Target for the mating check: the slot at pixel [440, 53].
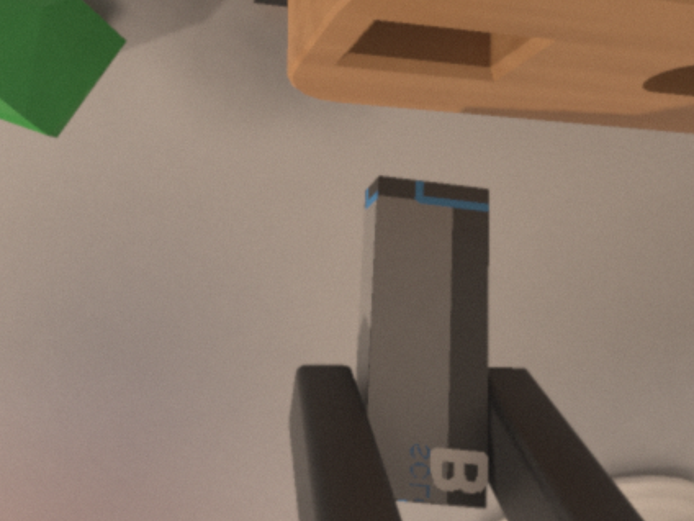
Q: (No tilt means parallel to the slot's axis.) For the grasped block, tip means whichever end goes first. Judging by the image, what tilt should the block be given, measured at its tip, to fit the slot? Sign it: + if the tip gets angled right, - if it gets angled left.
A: -3°
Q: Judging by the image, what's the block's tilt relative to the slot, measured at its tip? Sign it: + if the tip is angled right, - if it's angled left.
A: 3°
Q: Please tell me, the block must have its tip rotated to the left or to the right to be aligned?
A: To the left.
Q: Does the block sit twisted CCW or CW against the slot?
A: It sits twisted 6° CCW.
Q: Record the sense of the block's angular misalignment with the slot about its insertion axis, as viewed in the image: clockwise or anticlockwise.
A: anticlockwise
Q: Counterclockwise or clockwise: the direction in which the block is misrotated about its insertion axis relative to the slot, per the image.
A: counterclockwise
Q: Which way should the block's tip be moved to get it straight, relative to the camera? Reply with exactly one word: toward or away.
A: toward
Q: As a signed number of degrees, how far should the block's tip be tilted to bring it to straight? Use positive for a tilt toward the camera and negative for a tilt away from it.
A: +6°
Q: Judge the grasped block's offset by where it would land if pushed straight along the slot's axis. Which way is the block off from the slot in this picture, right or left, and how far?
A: Left, 2.3 mm
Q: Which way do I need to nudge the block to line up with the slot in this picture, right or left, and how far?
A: Right, 2.3 mm
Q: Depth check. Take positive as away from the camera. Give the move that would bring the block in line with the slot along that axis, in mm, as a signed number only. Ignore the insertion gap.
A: -20.3
